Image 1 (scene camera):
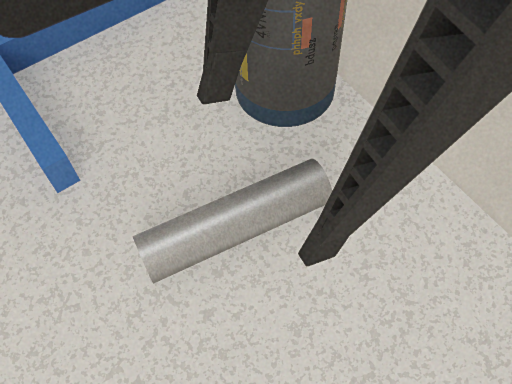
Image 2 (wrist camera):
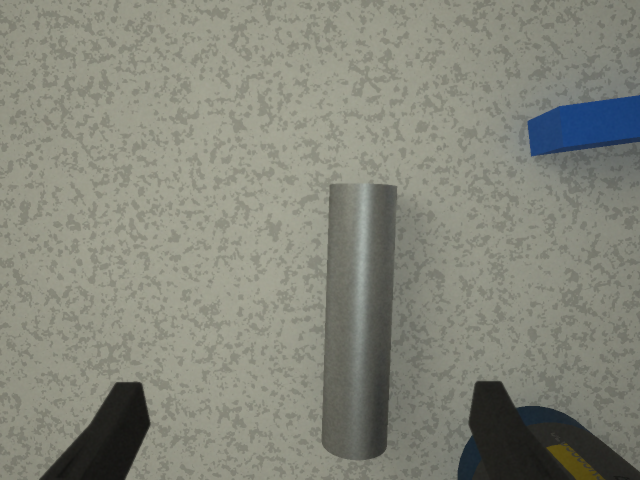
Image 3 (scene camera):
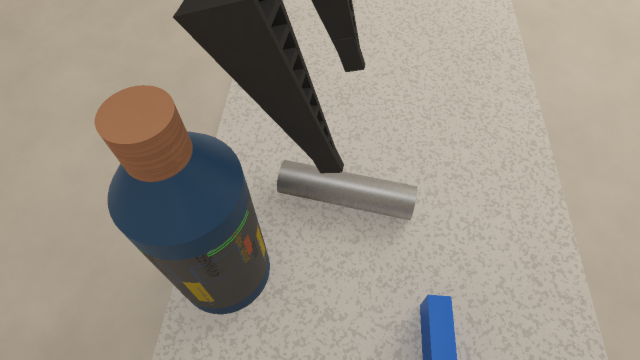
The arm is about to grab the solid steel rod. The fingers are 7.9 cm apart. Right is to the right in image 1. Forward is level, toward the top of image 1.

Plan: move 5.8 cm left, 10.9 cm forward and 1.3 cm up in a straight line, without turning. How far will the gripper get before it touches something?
All the way
